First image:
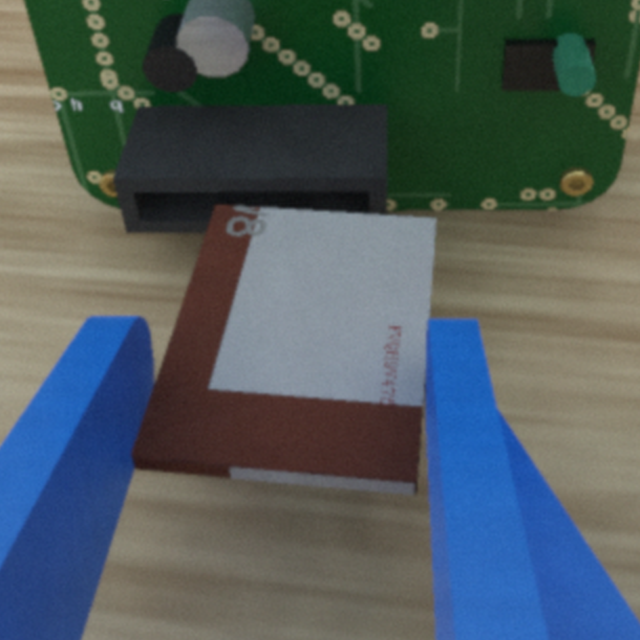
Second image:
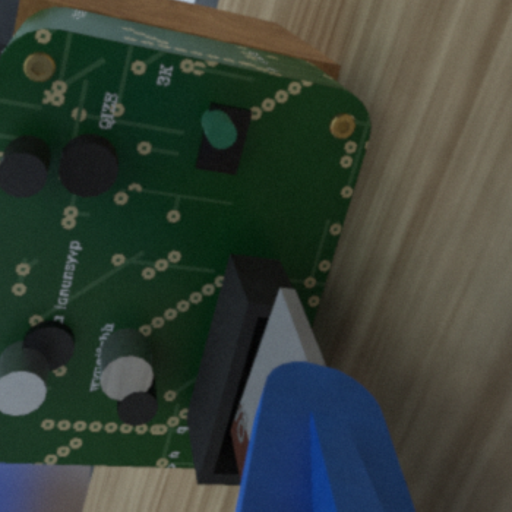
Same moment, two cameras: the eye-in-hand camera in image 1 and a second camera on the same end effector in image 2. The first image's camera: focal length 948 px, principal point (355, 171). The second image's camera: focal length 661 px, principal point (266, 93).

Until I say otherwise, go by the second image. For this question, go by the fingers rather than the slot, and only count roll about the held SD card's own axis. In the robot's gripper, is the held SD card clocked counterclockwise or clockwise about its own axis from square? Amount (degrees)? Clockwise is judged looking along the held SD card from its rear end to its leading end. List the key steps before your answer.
Across its leading end, its midline runs from (254, 360) to (268, 362)
Square in the fingers, that would run from (254, 360) to (268, 362)
So it's rolled about 0°
Final answer: 0 degrees
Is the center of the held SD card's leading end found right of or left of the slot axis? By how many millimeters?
Right, 3.1 mm
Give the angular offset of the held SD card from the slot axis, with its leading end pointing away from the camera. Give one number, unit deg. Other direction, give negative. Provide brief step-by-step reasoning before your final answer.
Leading end at (261, 361)
10 mm back along its center line: (278, 419)
If it were straight, that would be at (279, 414)
The difference has a component of 4.8 px farther from the camera
At about 6.53 px/mm, that's 4.8 / 6.53 = 0.7 mm
Its rear end leans asin(0.7 / 10) = 4° that way, so its leading end points closer to the camera
Final answer: -4
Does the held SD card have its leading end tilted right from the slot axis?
Yes
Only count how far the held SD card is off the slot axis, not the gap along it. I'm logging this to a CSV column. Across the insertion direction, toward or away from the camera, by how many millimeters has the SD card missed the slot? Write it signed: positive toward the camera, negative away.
7.9
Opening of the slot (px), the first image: (252, 206)
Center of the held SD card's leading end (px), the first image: (325, 217)
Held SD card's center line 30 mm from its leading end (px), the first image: (276, 455)
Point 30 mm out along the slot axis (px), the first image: (213, 432)
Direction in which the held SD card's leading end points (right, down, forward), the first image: [0.11, -0.64, 0.76]
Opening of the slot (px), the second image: (249, 398)
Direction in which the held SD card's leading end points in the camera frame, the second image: [-0.21, -0.34, 0.92]
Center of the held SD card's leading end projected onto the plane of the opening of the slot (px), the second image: (256, 347)
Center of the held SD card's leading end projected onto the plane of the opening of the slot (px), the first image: (326, 198)
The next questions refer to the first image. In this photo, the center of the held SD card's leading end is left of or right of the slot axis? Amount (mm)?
Right, 8.1 mm
